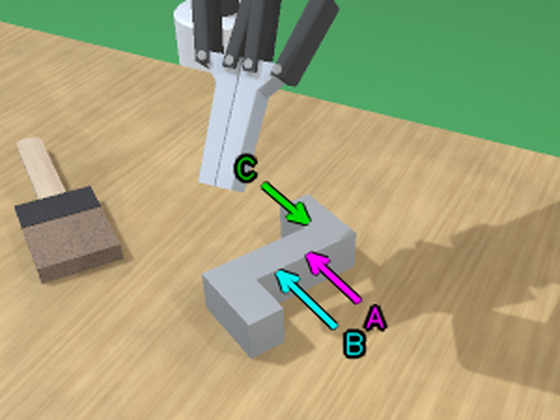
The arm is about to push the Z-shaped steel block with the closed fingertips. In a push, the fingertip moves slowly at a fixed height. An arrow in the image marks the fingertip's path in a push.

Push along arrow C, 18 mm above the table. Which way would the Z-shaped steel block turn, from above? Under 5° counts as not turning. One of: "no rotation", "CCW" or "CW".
CW
